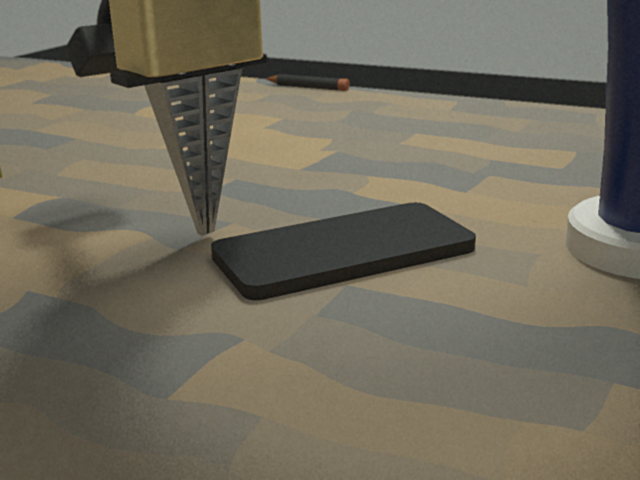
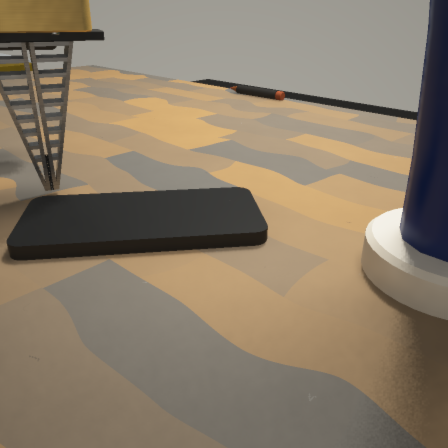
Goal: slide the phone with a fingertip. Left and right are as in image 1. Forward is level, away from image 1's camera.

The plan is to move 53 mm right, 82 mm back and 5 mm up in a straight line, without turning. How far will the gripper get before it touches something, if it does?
About 22 mm
